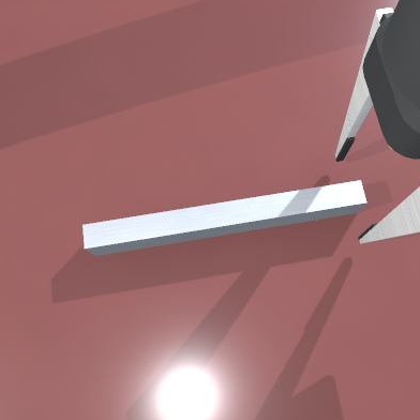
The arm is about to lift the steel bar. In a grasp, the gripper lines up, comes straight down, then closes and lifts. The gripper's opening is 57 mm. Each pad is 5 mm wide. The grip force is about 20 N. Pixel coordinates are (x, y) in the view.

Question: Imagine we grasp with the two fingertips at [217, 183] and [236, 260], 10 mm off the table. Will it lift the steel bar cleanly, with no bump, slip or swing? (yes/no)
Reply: yes
